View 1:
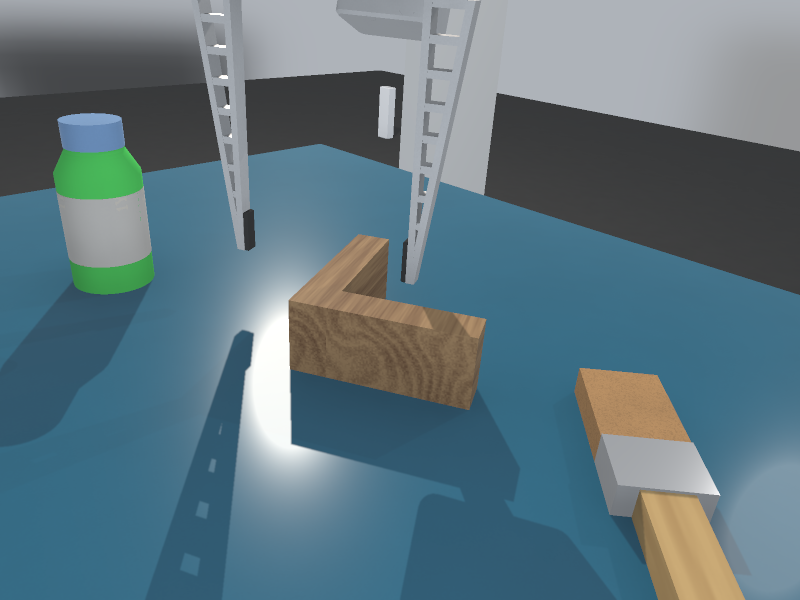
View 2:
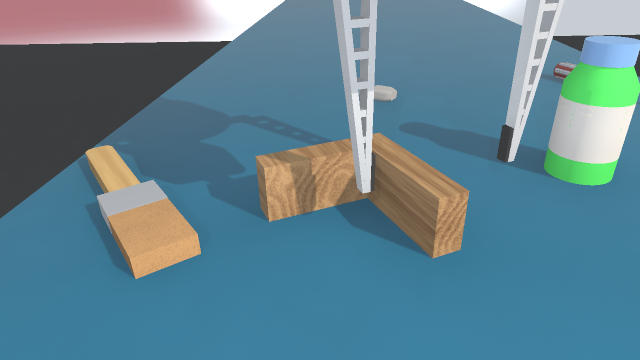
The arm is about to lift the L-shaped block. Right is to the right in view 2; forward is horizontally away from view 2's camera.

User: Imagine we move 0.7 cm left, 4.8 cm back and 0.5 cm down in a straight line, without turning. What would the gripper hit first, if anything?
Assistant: Nothing
